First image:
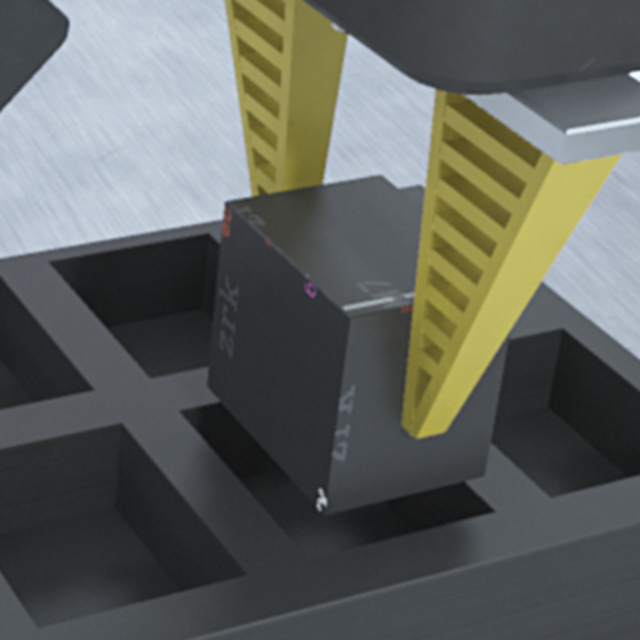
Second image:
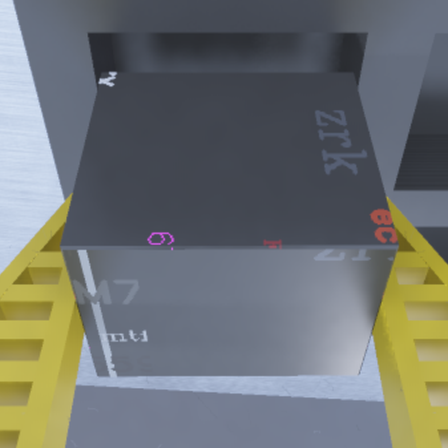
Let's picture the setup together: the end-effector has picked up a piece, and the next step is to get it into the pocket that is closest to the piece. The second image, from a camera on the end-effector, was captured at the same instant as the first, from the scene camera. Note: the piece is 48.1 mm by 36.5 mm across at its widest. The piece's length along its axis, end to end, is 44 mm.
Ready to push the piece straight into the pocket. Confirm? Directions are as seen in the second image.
Yes. It's lined up and straight, so push it straight in.
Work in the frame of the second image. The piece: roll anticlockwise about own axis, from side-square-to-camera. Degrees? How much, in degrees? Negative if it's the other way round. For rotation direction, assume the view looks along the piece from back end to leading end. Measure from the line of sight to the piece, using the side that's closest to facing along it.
-1
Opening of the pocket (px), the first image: (332, 459)
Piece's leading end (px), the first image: (341, 431)
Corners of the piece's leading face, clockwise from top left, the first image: (206, 388), (357, 356), (484, 477), (324, 516)
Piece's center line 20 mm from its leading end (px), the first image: (353, 347)
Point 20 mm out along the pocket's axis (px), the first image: (343, 376)
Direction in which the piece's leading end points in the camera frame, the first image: [-0.06, 0.88, 0.48]
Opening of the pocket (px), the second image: (227, 120)
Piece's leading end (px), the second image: (227, 144)
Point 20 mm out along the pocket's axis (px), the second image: (227, 183)
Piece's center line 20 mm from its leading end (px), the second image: (228, 213)
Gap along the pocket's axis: 6.6 mm
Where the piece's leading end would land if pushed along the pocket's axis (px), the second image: (227, 125)
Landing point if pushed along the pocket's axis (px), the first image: (338, 458)
